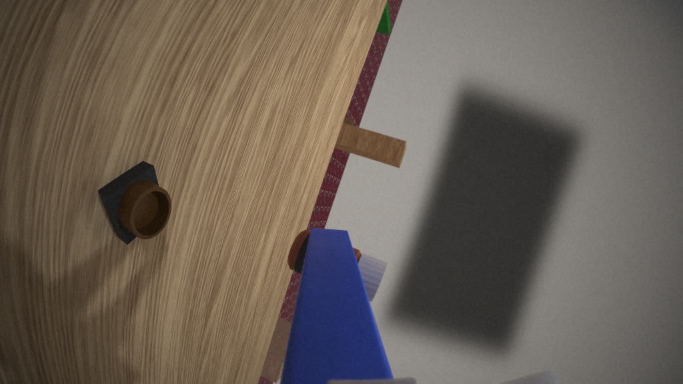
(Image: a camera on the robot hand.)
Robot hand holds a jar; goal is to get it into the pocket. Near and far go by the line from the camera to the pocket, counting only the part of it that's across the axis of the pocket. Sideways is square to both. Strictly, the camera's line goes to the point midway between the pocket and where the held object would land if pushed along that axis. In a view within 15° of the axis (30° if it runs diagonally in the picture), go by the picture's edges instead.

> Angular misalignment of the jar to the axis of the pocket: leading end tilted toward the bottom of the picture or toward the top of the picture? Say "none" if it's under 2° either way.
none

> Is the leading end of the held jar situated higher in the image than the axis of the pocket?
yes

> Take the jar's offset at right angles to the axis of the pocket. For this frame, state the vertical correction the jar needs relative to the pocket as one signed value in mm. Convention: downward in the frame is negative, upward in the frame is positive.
-17 mm

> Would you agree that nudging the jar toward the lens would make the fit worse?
No

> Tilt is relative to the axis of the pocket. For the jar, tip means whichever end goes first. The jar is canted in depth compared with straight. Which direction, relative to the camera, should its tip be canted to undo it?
Away from the camera

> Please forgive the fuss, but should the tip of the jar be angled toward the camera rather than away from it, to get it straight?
No
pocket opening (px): [152, 213]
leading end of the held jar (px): [295, 247]
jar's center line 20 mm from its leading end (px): [334, 264]
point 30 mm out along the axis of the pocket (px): [187, 234]
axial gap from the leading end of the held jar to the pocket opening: 82 mm
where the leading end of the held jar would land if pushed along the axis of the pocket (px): [176, 193]
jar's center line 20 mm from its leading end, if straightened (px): [334, 263]
